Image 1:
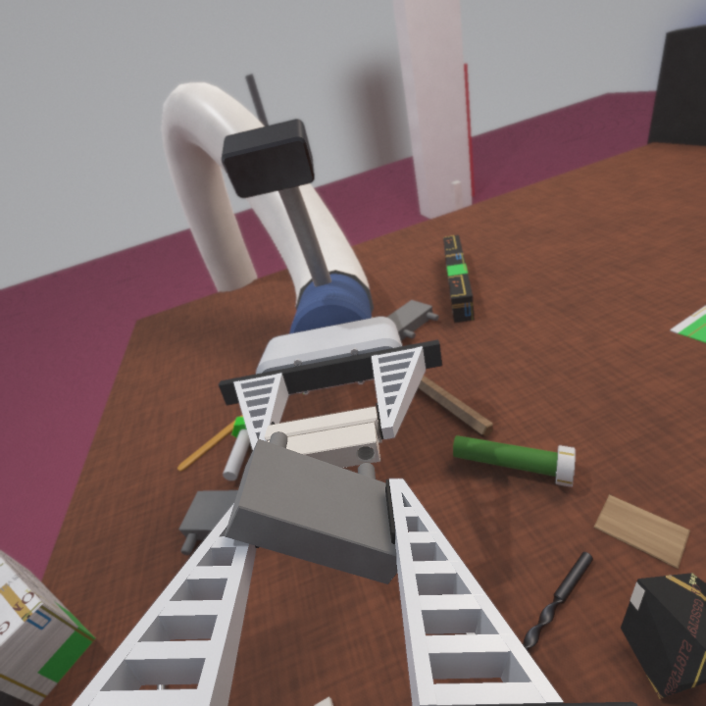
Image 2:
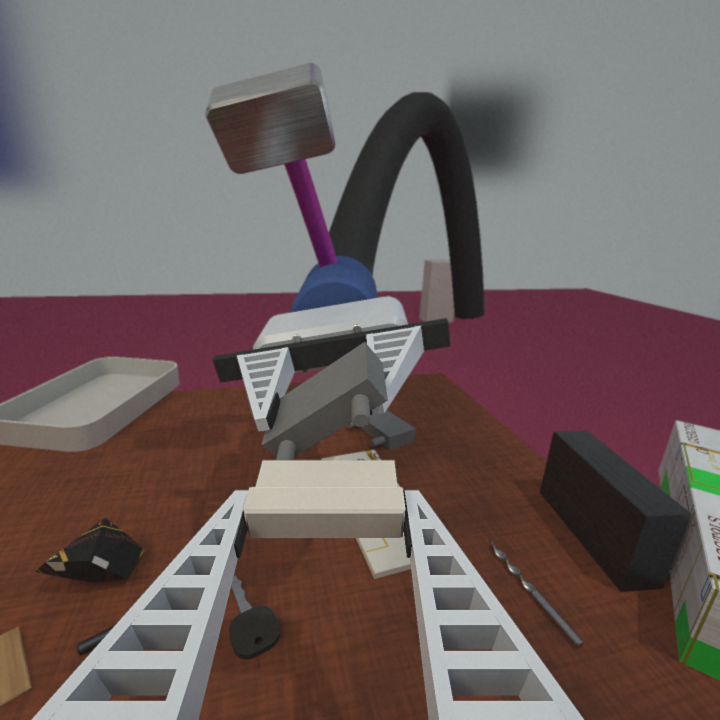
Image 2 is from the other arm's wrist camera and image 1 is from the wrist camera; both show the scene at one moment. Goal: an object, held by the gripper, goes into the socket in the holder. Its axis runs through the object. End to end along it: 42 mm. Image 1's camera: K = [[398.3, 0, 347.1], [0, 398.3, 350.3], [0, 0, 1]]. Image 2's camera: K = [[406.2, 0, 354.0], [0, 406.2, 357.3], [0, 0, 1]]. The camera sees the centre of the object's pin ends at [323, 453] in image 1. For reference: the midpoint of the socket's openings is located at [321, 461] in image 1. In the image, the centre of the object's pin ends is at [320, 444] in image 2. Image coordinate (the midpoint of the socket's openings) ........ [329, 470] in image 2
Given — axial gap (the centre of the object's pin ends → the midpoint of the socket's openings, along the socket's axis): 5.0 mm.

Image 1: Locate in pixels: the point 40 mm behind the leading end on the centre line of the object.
[318, 541]
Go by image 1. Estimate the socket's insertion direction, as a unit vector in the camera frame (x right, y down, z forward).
[0.00, -0.42, 0.91]
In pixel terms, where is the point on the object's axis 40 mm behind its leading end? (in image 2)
[326, 385]
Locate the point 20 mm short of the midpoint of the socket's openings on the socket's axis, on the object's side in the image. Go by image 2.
[331, 434]
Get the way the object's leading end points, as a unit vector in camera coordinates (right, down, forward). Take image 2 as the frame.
[0.01, 0.49, -0.87]
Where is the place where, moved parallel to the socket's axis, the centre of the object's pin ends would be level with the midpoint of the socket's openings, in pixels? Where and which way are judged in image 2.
[319, 454]
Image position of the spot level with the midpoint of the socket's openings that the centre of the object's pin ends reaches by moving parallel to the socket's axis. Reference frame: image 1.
[324, 445]
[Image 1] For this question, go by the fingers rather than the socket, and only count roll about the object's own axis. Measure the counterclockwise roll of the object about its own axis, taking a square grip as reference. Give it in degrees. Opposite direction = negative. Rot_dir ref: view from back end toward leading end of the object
-27
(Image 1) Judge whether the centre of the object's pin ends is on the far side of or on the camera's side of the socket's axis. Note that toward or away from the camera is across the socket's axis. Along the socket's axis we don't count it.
camera's side
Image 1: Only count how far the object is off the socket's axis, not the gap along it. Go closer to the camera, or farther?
Farther.
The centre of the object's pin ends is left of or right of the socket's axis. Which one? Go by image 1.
right
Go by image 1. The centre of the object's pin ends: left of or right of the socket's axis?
right
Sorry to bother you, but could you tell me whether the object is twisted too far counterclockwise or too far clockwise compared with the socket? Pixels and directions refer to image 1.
Clockwise
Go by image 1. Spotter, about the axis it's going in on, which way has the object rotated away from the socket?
Clockwise
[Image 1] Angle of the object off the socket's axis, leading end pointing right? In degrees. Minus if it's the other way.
-1
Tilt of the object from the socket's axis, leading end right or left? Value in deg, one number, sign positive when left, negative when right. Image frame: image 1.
1
